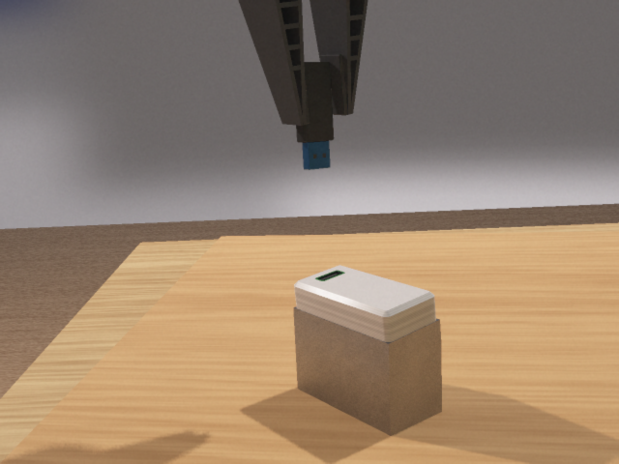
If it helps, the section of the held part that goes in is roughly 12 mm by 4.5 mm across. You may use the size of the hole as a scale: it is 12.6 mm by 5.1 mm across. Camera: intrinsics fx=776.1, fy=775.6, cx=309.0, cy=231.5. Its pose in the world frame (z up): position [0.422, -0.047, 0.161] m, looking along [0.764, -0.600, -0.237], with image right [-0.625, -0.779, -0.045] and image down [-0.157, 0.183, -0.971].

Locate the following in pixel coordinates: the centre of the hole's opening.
[330, 275]
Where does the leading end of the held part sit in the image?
[317, 168]
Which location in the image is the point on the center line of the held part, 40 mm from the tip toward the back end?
[312, 76]
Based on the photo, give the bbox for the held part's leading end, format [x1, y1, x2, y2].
[303, 167, 330, 169]
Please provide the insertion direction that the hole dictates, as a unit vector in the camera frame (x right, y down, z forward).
[0.11, 0.95, 0.28]
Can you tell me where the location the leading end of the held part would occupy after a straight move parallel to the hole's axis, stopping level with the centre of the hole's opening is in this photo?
[328, 278]
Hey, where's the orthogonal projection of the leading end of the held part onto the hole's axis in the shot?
[318, 166]
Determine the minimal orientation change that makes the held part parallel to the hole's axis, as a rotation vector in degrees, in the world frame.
[-7, -5, 0]
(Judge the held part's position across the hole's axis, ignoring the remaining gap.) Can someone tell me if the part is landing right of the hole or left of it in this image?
It's landing left of it.
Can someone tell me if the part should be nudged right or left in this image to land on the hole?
It should be nudged right.
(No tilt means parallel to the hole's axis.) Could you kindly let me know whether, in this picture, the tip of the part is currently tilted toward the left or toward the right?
The tip is tilted toward the left.
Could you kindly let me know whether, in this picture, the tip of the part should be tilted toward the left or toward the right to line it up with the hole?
The tip should be tilted toward the right.
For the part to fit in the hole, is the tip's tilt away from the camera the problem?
No
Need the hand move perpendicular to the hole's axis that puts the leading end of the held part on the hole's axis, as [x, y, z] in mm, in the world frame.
[2.3, -2.8, 0.2]
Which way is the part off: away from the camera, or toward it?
toward
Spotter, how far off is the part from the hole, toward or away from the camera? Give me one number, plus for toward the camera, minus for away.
+3.6 mm
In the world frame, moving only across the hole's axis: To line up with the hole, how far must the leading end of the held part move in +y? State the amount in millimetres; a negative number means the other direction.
-2.8
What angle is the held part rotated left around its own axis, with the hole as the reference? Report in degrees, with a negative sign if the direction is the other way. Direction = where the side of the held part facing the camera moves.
0
